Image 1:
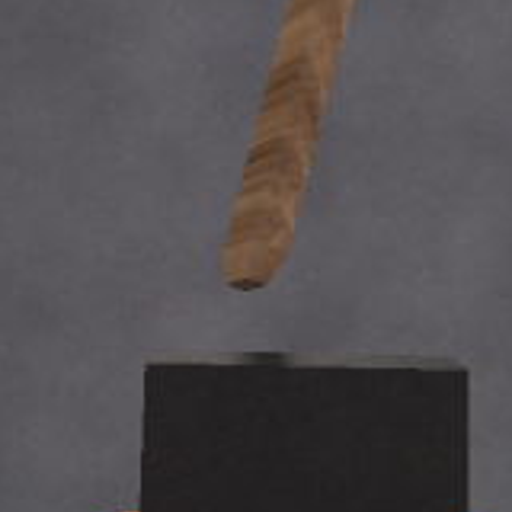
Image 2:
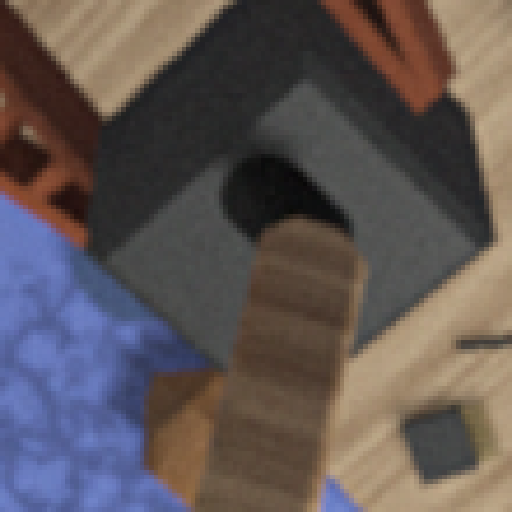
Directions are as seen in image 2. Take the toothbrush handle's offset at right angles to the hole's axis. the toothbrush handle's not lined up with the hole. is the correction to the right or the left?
to the left
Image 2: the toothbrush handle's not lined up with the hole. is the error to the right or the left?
to the right
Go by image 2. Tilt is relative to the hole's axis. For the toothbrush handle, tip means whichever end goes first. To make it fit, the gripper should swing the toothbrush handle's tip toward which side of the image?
Left
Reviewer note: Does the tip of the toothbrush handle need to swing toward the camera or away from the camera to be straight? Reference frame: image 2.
The tip needs to swing 8° away from the camera.
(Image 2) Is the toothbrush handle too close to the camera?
Yes.
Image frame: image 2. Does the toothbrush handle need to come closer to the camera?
No.
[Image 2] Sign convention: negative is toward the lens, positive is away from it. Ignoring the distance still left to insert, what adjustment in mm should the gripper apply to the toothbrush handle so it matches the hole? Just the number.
3.3
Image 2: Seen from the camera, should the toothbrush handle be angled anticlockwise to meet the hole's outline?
No
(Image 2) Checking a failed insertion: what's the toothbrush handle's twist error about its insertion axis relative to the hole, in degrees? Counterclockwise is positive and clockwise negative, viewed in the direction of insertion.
29°
